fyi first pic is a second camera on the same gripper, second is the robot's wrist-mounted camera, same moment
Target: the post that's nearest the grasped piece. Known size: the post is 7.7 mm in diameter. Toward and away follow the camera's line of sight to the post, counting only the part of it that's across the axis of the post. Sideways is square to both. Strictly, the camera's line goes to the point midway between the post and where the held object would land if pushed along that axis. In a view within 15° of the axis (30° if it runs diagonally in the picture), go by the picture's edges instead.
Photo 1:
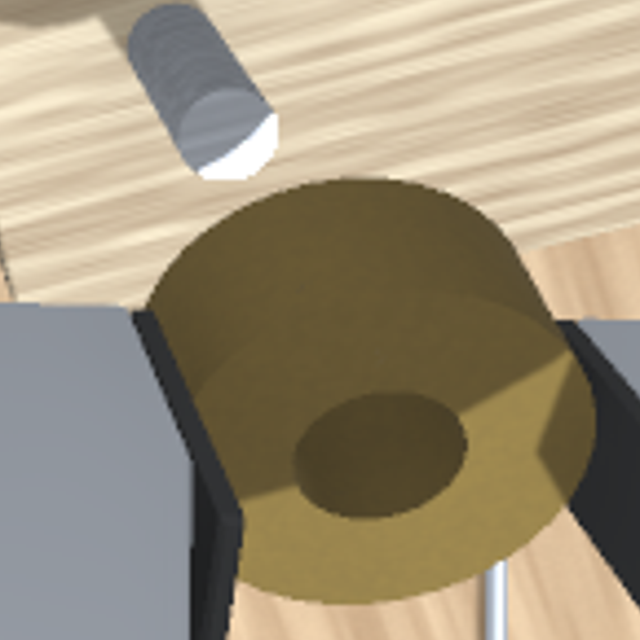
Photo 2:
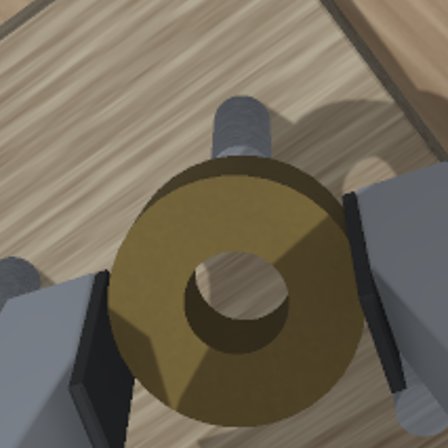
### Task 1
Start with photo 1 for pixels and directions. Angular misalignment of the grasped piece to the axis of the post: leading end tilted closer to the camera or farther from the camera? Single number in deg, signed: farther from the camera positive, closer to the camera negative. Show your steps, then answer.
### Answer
Leading end at (329, 333)
10 mm back along its center line: (371, 436)
If it were straight, that would be at (376, 411)
The difference has a component of 21.5 px farther from the camera
At about 14.34 px/mm, that's 21.5 / 14.34 = 1.5 mm
Its rear end leans asin(1.5 / 10) = 9° that way, so its leading end points closer to the camera
Final answer: -9
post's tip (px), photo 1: (227, 135)
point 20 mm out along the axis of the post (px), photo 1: (295, 244)
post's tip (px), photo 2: (241, 175)
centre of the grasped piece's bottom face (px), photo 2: (244, 272)
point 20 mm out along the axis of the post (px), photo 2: (240, 238)
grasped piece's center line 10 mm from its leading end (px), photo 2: (237, 297)
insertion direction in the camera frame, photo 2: [0.00, -0.29, 0.96]
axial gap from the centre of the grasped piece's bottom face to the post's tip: 31.7 mm
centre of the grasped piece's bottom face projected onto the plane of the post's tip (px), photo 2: (244, 166)
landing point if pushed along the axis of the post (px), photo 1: (216, 146)
